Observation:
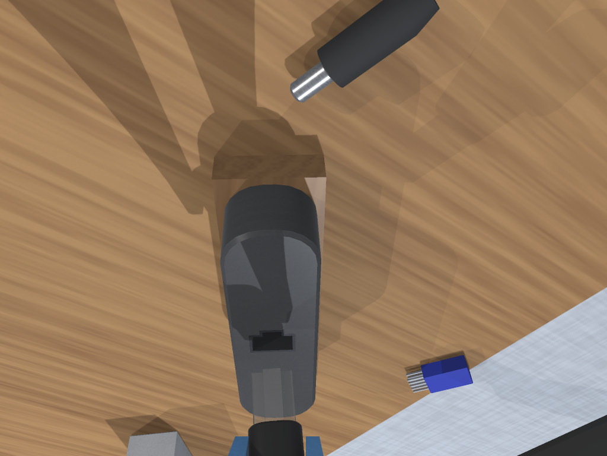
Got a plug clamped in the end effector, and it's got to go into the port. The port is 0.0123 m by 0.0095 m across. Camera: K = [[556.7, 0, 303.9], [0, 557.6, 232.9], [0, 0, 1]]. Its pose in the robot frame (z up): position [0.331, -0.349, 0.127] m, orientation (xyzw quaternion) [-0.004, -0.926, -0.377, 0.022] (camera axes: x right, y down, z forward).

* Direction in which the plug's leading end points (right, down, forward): [-0.09, -0.80, 0.59]

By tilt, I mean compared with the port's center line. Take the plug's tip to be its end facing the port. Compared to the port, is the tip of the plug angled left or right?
Left.
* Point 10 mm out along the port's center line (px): [272, 372]

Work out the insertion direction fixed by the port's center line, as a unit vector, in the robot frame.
[0.00, 0.00, -1.00]
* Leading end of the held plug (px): [272, 375]
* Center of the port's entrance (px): [272, 343]

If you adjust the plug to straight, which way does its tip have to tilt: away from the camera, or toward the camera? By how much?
Away from the camera, 9 degrees
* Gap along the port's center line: 10.5 mm

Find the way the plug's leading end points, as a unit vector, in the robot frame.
[0.04, -0.16, -0.99]

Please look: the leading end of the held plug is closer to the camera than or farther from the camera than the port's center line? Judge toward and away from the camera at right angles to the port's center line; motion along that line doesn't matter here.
Farther
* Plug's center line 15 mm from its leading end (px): [275, 427]
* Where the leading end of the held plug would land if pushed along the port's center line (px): [272, 345]
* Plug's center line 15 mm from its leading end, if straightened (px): [272, 423]
